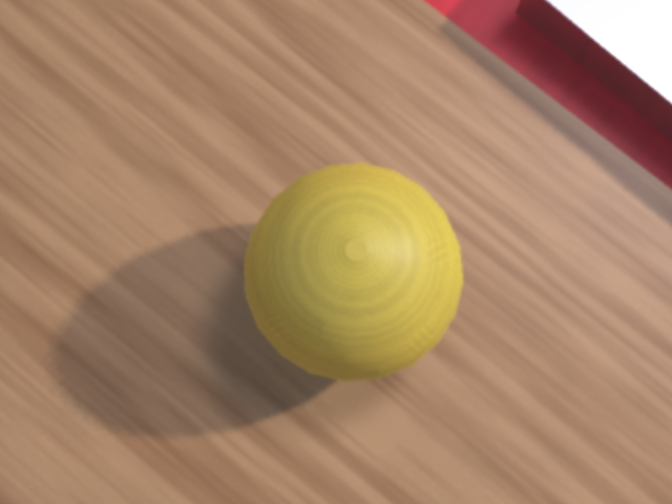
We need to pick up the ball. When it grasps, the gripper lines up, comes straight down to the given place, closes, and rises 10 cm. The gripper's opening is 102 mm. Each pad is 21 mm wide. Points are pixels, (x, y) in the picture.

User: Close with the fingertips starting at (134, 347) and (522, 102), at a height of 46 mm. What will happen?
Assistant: It slips out of the fingers as they lift.
